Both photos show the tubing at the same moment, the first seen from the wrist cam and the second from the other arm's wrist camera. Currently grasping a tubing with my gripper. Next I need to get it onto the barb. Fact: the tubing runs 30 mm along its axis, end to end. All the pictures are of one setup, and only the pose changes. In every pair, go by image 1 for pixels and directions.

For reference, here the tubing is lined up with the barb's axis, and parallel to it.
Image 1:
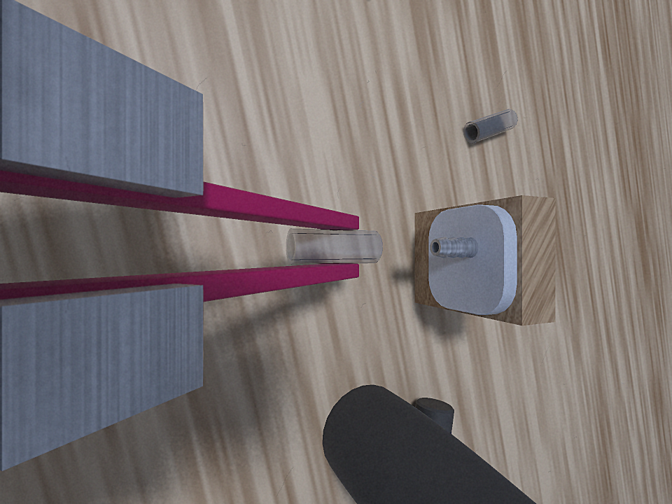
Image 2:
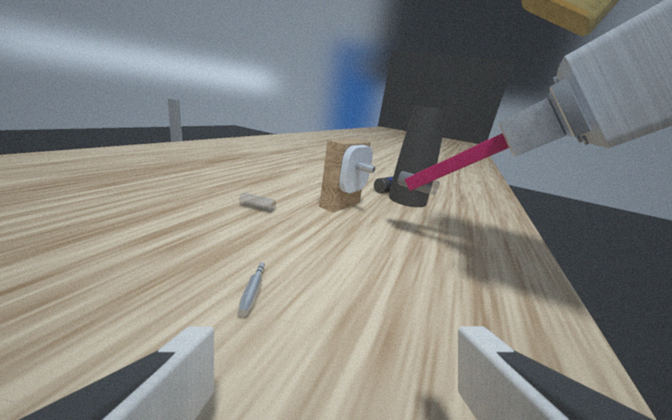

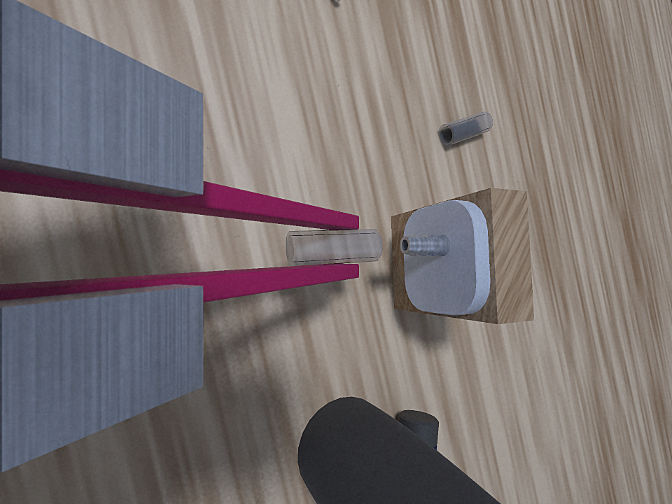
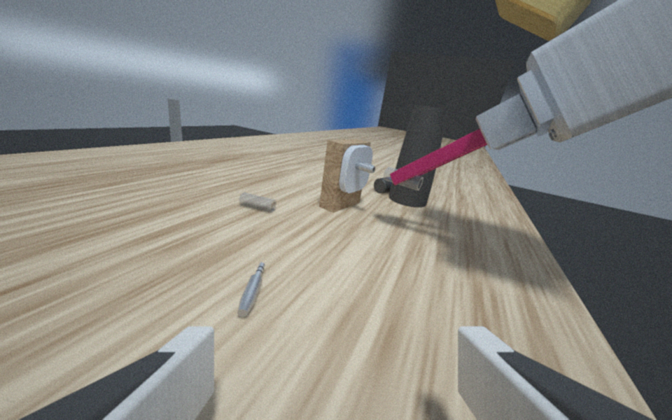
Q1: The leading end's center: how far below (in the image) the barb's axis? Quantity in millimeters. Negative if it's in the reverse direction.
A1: 0.1

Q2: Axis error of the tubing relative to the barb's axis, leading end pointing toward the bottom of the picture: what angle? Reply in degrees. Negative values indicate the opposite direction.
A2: -2.7

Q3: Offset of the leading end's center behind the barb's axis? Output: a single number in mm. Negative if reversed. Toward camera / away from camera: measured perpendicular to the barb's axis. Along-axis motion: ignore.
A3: -0.2

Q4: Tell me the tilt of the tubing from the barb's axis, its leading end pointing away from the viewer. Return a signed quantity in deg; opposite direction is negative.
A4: -1.2
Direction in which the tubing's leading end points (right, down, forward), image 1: [0.93, -0.05, 0.38]
